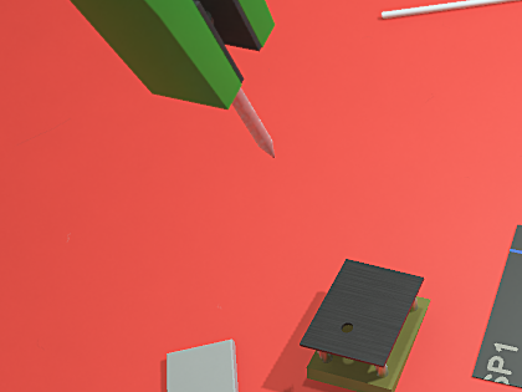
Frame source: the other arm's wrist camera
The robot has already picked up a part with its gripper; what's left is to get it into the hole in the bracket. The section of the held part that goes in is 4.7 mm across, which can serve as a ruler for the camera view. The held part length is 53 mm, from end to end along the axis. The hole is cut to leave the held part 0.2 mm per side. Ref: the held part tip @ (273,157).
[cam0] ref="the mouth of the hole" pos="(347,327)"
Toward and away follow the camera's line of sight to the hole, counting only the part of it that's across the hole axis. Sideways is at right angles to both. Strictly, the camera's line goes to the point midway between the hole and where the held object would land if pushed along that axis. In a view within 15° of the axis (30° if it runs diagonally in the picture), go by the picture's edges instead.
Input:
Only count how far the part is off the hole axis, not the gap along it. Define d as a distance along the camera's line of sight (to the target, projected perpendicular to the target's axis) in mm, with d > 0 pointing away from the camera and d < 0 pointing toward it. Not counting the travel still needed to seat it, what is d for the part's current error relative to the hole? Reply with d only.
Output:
17.4
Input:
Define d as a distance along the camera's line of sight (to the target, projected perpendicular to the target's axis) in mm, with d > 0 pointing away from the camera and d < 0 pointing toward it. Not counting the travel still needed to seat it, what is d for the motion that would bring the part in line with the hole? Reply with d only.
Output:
-17.4
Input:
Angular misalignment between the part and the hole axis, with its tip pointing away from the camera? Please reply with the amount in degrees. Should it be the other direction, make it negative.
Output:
8
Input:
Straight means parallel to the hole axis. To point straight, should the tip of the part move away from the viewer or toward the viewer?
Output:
toward
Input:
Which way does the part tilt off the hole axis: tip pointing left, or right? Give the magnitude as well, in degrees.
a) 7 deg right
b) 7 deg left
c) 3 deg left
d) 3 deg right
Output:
a
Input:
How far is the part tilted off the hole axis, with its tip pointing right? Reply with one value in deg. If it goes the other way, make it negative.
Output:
7
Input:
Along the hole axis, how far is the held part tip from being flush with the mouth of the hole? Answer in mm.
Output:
79.4 mm
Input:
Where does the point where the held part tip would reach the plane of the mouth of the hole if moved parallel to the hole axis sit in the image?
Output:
(329,299)
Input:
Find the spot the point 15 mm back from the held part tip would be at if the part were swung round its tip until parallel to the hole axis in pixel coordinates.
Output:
(258,119)
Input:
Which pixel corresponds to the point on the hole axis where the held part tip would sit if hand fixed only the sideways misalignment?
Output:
(294,189)
